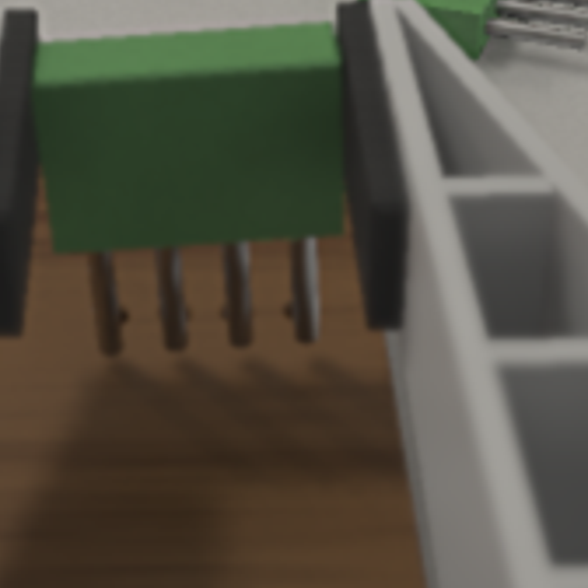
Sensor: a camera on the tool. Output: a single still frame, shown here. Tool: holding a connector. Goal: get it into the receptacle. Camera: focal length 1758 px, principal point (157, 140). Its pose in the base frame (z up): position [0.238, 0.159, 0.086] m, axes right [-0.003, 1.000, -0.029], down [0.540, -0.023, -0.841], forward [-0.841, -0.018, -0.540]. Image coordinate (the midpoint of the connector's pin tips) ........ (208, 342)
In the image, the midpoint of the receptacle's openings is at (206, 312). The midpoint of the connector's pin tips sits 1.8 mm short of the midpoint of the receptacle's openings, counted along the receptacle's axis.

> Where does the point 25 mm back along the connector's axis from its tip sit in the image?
(184, 63)
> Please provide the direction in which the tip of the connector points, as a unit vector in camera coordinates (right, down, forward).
[0.08, 0.84, 0.53]
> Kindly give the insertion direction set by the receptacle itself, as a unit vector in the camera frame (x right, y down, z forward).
[0.03, 0.84, 0.54]
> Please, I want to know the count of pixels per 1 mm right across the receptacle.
12.3
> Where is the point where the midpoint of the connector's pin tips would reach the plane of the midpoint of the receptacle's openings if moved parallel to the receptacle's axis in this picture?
(209, 360)
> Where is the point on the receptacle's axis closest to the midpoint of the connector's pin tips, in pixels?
(206, 294)
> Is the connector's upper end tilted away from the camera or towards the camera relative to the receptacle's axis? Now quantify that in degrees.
Away, 0.5°
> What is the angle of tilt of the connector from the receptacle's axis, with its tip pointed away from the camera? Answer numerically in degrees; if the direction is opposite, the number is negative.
-0.5
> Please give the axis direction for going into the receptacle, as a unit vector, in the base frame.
[0.00, 0.00, -1.00]
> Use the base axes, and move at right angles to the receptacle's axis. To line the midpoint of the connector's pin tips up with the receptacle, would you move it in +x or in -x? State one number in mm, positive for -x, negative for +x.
6
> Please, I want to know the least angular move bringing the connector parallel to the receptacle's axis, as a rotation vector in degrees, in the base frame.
[-3, 1, 0]
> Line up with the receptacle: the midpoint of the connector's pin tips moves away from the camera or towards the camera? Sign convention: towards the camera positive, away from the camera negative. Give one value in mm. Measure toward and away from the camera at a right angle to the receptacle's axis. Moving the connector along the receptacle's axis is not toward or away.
-6
